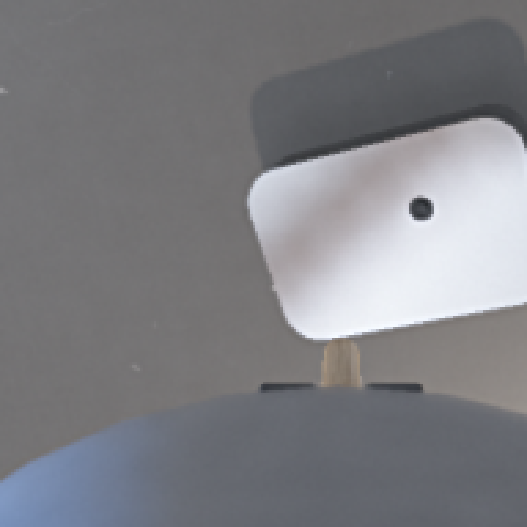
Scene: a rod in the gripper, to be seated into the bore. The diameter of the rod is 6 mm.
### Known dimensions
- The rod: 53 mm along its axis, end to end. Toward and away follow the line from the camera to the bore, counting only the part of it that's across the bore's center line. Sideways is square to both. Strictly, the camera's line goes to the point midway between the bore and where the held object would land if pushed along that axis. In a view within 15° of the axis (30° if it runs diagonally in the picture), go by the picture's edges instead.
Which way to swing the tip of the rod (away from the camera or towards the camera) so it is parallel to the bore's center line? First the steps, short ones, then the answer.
Tip at (341, 354)
10 mm back along its center line: (341, 373)
If it were straight, that would be at (326, 381)
The difference has a component of 13.5 px towards the camera
At about 5.36 px/mm, that's 13.5 / 5.36 = 2.5 mm
Its rear end leans asin(2.5 / 10) = 14° that way, so its tip points away from the camera
So: Towards
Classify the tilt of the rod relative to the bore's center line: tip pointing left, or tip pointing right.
Left
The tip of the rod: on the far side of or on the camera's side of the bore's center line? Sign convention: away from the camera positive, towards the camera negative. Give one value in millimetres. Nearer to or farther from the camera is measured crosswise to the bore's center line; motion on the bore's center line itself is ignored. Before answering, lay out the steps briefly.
Tip at (341, 354), bore at (421, 209)
Gap along the axis ≈ 87.1 mm
Pushed straight in, it lands at (425, 204)
Its miss has a component of 6.5 px towards the camera
Scale that way ≈ 3.83 px/mm
Offset = 6.5 / 3.83 = 1.7 mm
So: -1.7
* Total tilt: 17 deg
